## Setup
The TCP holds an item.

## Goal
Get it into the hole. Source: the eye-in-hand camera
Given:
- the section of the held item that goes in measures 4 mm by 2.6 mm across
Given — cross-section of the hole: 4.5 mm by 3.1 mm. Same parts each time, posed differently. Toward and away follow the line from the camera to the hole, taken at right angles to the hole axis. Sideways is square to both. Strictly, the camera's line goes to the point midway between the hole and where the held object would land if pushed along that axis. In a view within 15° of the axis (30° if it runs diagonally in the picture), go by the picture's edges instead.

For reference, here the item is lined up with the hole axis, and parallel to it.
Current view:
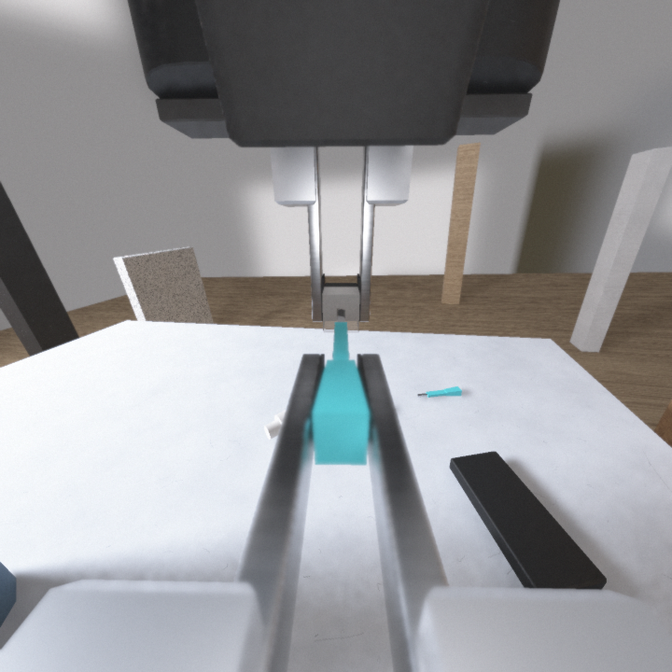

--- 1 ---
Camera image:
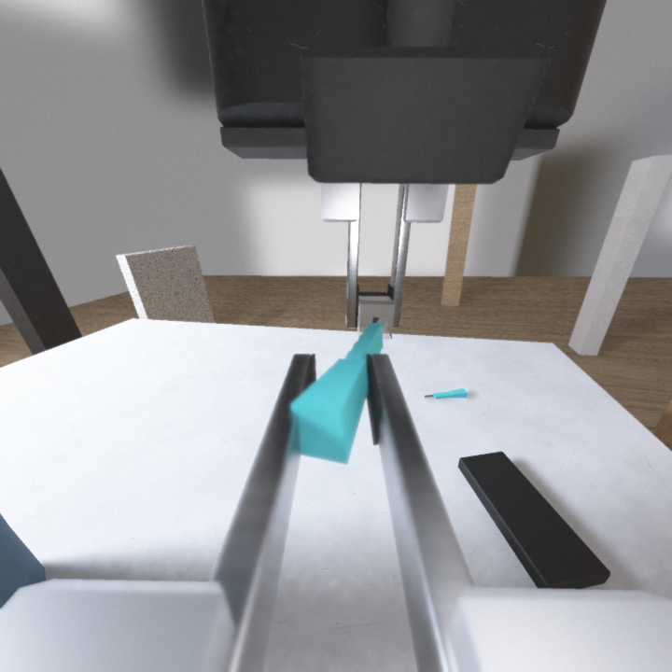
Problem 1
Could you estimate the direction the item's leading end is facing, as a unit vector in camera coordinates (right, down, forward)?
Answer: [0.34, -0.37, 0.87]

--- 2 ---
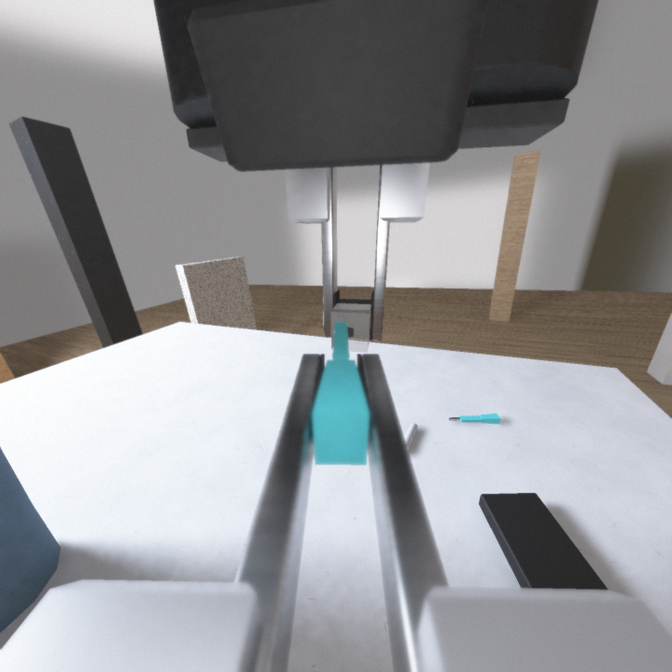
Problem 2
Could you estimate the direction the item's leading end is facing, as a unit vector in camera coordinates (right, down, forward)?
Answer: [0.02, -0.38, 0.92]

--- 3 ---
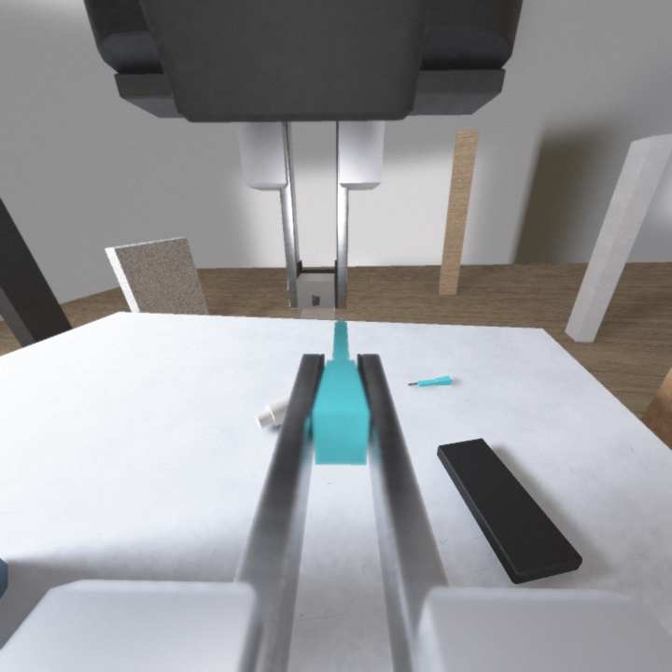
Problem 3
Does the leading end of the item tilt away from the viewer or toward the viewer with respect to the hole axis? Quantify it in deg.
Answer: 2° away
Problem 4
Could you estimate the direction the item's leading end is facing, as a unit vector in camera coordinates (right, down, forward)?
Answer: [0.02, -0.38, 0.92]

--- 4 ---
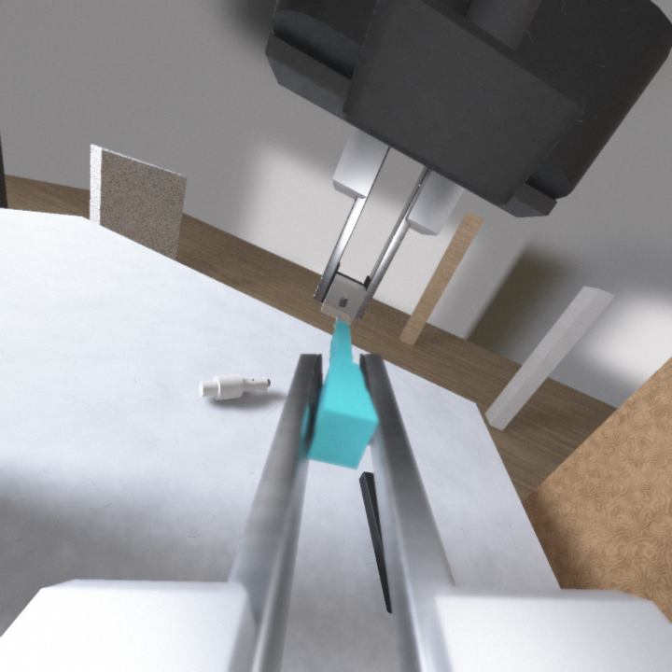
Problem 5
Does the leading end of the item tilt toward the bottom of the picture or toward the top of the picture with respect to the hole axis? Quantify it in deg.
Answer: 1° up
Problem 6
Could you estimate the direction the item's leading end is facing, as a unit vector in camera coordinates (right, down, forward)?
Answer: [0.01, -0.39, 0.92]

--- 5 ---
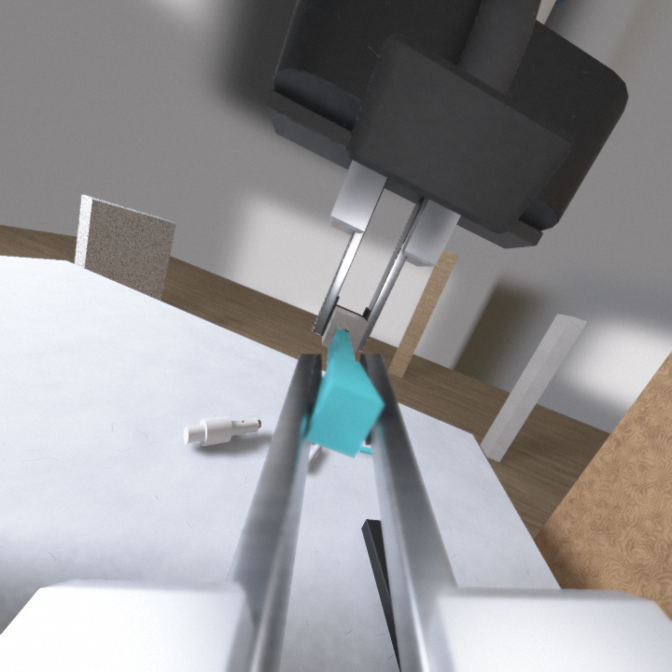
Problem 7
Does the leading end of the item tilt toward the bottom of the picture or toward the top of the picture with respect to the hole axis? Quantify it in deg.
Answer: 1° up
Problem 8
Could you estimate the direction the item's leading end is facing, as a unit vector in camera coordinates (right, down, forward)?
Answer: [-0.01, -0.26, 0.97]

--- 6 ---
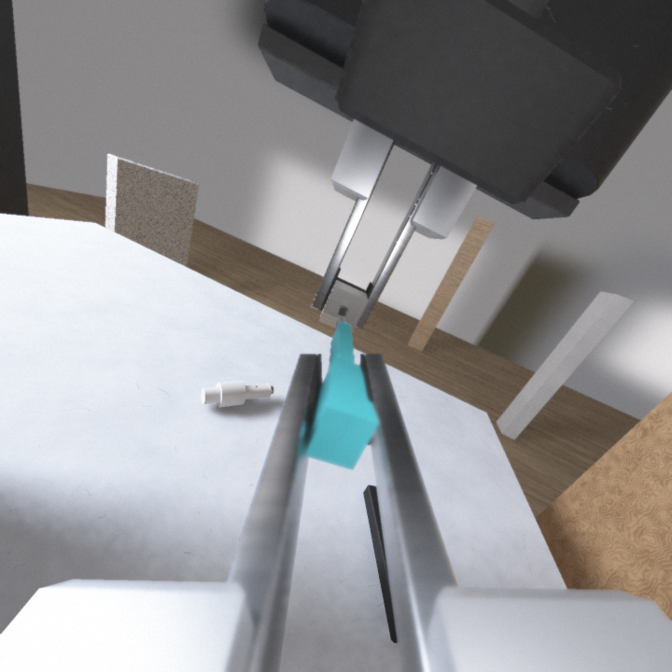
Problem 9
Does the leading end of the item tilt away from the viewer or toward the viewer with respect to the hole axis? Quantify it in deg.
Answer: 2° toward
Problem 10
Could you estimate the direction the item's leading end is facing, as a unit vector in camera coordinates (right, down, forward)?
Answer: [0.02, -0.38, 0.92]

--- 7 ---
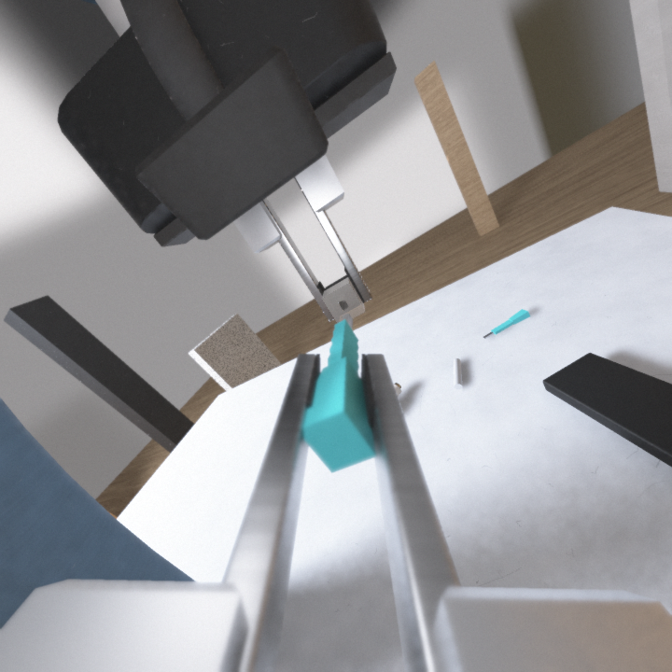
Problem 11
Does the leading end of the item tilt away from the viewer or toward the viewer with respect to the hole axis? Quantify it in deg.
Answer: 1° toward
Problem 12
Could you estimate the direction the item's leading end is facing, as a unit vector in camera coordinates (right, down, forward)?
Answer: [0.07, -0.41, 0.91]
